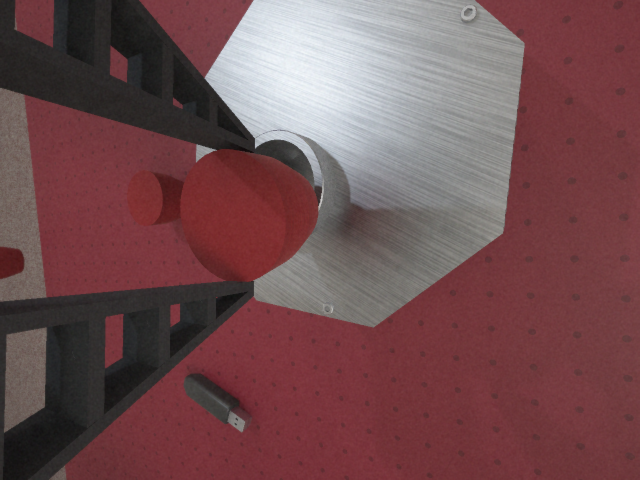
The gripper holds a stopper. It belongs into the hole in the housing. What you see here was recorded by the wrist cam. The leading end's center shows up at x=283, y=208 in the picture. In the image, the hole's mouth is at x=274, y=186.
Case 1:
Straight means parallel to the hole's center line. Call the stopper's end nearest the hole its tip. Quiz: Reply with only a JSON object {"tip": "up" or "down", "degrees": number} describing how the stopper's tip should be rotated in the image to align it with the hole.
{"tip": "down", "degrees": 6}
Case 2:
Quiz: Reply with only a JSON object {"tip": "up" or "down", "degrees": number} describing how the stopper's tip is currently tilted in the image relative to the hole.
{"tip": "up", "degrees": 6}
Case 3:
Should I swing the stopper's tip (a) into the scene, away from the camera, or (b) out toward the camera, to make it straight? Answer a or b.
b
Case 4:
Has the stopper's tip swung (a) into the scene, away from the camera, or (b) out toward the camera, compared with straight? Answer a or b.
a
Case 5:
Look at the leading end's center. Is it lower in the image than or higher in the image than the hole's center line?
lower
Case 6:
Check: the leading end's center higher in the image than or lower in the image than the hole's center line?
lower
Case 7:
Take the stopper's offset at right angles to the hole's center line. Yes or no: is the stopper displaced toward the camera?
Yes
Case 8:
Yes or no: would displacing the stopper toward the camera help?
No
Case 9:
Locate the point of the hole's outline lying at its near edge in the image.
x=314, y=188
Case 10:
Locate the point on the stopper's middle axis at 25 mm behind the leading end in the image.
x=228, y=218
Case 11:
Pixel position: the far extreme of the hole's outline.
x=239, y=185
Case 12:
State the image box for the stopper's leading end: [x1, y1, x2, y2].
[252, 168, 318, 245]
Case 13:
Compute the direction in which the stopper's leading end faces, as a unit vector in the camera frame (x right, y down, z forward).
[0.45, -0.18, 0.88]
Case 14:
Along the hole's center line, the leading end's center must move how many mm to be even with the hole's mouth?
8 mm
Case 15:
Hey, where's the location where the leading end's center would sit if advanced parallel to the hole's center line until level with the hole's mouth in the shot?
x=297, y=208
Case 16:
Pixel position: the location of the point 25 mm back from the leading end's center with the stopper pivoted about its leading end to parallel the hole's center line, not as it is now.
x=225, y=207
